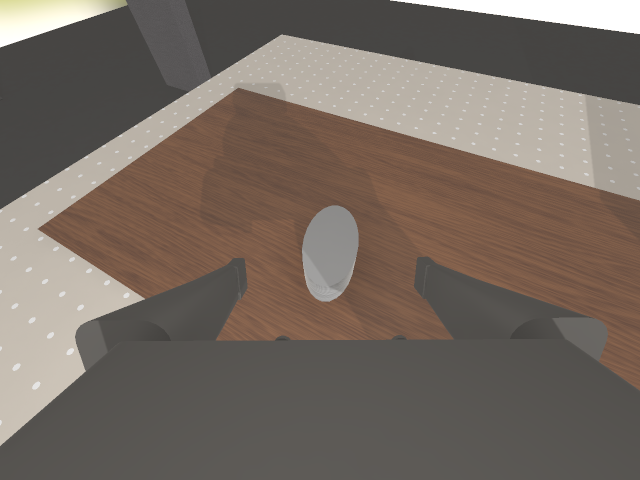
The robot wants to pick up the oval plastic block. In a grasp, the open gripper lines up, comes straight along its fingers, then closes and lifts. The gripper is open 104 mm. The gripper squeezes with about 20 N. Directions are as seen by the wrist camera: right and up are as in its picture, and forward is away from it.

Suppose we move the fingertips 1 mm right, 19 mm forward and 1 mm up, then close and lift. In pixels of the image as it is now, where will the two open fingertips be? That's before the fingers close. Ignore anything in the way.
(256, 269) and (406, 268)

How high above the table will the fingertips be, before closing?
35 mm

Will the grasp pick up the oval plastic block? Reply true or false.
false

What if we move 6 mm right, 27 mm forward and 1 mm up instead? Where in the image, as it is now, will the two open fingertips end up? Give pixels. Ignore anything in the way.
(265, 266) and (409, 265)

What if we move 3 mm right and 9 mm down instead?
(251, 287) and (420, 286)
